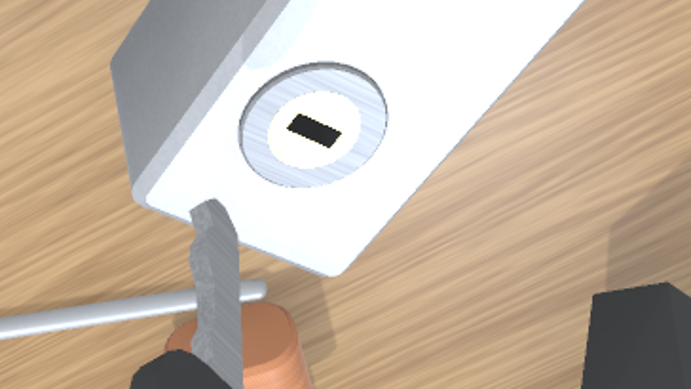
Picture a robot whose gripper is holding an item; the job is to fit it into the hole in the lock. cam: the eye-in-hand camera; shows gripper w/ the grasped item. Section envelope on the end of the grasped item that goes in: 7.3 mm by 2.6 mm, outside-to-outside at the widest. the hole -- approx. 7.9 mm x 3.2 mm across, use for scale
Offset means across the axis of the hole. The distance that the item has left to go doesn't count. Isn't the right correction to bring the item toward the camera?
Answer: No
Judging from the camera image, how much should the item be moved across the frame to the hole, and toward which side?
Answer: 16 mm toward the right
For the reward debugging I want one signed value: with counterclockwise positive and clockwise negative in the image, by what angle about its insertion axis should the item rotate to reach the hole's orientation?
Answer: 20.0°
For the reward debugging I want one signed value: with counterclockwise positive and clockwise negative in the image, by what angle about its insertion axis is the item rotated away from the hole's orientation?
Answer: -20.0°
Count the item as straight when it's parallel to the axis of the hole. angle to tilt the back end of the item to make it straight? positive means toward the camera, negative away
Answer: -6.2°
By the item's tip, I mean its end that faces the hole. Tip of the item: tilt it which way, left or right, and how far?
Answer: 7.5° to the left
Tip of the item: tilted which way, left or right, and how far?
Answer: 7.5° to the right
